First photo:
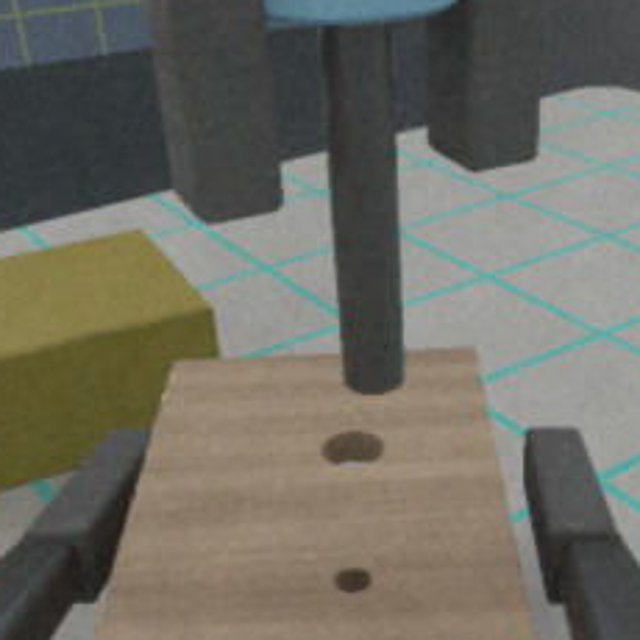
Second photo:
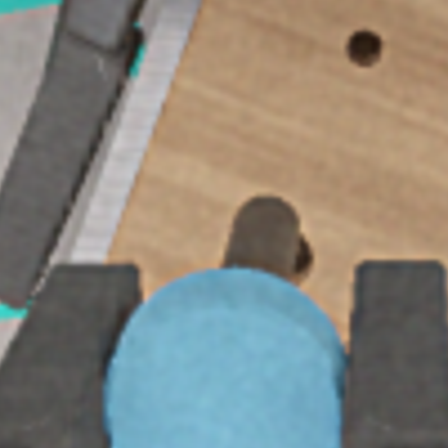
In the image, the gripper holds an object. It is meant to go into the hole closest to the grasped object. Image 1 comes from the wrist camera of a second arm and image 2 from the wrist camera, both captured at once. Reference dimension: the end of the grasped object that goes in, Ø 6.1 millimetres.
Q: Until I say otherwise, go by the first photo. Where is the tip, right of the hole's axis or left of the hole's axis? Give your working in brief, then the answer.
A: Tip at [374, 381], hole at [352, 448]
Gap along the axis ≈ 12.0 mm
Pushed straight in, it lands at [379, 482]
Its miss has a component of 24.7 px right
Scale that way ≈ 9.37 px/mm
Offset = 24.7 / 9.37 = 2.6 mm
Final answer: right
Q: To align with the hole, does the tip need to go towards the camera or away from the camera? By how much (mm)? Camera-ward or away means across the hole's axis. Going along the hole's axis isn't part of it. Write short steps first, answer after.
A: The first photo: tip at [374, 381], hole at [352, 448]
The second photo: tip at [266, 226], hole at [277, 258]
Let g be the gap along the axis, d the offset away from the first photo's camera, and s the offset to the right in the first photo
s ≈ 2.6 mm
In the first photo it looks 6.4 mm out along the axis: 0.84 g + 0.54 d - 0.01 s = 6.4
In the second photo it looks -2.7 mm out along the axis: 0.34 g + 0.93 d - 0.15 s = -2.7
Solving: g = 12.1 mm, d = -6.9 mm
Final answer: 6.9 mm away
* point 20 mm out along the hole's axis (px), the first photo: [340, 278]
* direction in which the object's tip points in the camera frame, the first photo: [0.04, 0.82, 0.57]
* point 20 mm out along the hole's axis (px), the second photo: [262, 335]
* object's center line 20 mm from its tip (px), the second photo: [248, 305]
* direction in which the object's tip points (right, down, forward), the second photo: [0.05, -0.38, 0.92]
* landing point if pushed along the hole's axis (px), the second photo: [275, 186]
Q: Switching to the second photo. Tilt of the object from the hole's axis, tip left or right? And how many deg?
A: 0 degrees
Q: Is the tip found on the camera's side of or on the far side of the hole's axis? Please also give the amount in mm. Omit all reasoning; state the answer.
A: 7.2 mm to the camera's side
